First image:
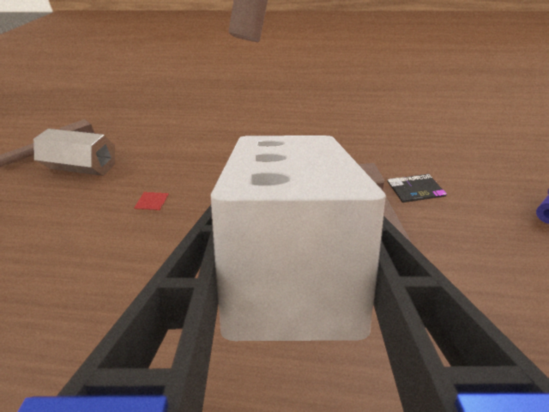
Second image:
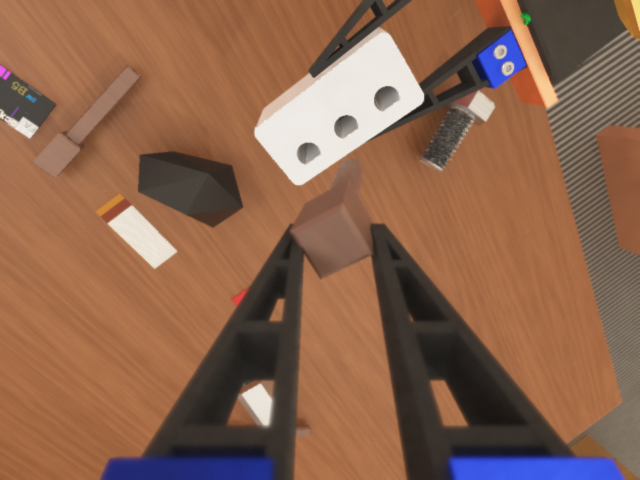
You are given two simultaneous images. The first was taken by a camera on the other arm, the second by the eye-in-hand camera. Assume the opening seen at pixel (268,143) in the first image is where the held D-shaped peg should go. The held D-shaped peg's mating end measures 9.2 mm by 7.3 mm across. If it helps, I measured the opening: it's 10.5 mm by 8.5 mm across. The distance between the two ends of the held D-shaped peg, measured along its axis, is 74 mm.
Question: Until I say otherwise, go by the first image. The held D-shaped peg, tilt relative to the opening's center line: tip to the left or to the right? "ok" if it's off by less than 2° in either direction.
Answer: left
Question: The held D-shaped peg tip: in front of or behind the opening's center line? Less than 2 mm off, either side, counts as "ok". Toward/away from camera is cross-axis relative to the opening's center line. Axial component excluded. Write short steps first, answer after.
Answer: The first image: tip at [241, 38], opening at [268, 143]
The second image: tip at [350, 170], opening at [308, 154]
Let g be the gap along the axis, d the offset away from the first image's camera, and s the offset to the right in the first image
s ≈ -6.8 mm
In the first image it looks 25.6 mm out along the axis: 0.98 g + 0.18 d + 0.01 s = 25.6
In the second image it looks 16.0 mm across the axis (right is positive): -0.74 d - 0.67 s = 16.0
Solving: g = 29.0 mm, d = -15.5 mm
Answer: in front
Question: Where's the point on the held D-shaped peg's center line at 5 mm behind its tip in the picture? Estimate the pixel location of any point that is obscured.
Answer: [245, 15]
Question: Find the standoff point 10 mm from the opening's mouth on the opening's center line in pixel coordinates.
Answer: [267, 110]
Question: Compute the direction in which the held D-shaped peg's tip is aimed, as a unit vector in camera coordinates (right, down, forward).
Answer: [-0.22, 0.91, 0.35]
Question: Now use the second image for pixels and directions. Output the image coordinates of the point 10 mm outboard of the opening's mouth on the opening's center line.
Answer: [308, 162]
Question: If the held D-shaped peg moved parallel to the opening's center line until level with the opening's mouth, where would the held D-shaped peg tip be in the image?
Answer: [346, 144]
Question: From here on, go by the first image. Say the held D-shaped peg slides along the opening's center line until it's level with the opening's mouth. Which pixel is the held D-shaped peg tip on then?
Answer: [245, 153]
